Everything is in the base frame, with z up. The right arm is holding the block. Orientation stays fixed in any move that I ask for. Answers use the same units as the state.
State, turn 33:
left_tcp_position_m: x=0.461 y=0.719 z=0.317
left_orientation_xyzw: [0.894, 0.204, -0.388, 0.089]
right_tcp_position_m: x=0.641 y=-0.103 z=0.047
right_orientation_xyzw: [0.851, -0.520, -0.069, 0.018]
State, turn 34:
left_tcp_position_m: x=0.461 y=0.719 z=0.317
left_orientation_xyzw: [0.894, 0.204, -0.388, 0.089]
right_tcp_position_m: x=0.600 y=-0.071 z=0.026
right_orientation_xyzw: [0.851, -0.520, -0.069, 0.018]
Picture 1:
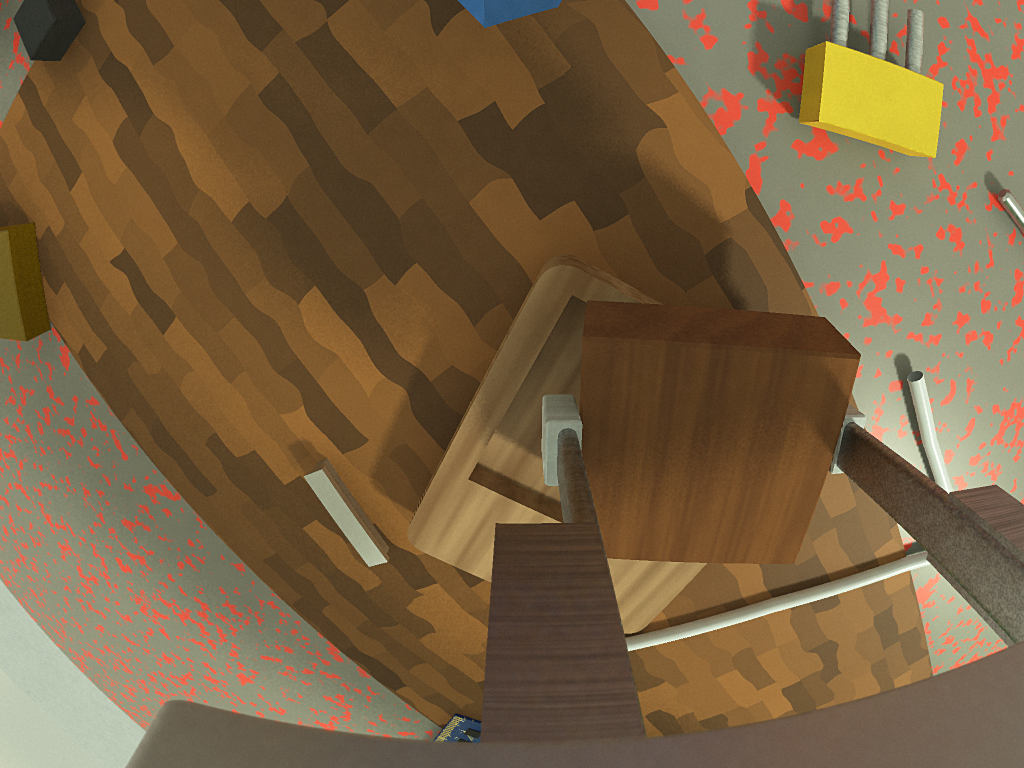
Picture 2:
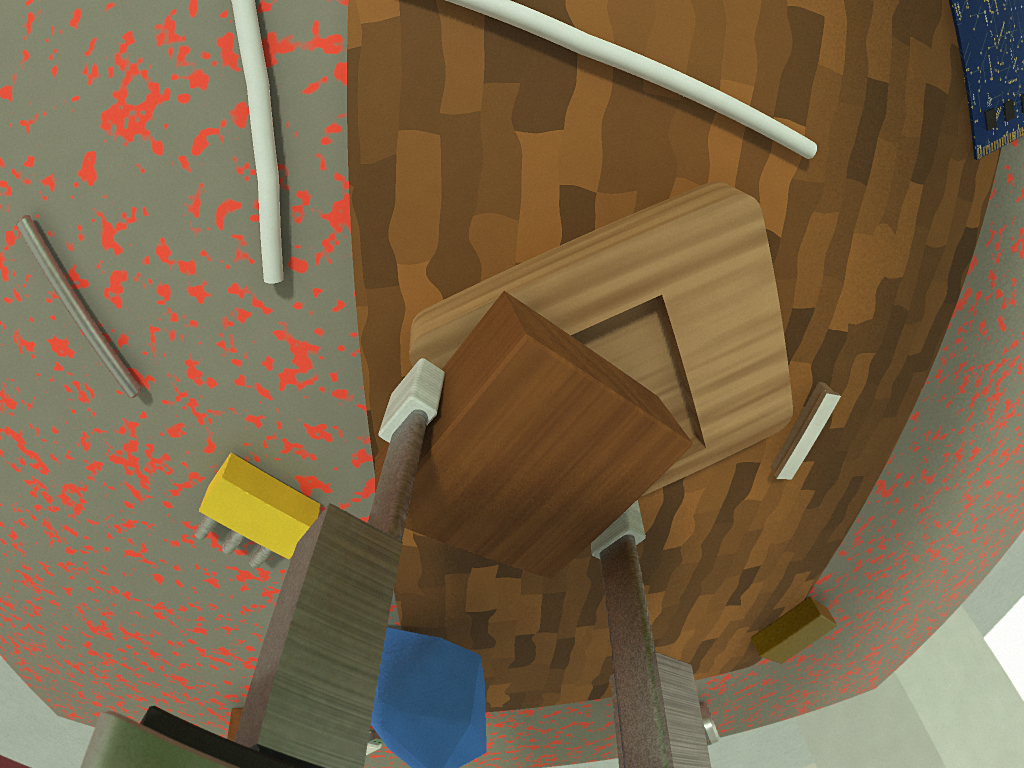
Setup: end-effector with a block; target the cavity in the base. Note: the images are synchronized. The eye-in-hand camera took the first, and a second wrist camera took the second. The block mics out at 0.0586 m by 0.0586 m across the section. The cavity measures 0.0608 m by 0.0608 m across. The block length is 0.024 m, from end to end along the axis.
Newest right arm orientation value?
[0.851, -0.520, -0.069, 0.018]
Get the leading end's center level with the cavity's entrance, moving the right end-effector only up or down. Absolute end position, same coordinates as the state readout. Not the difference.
x=0.600 y=-0.071 z=0.023
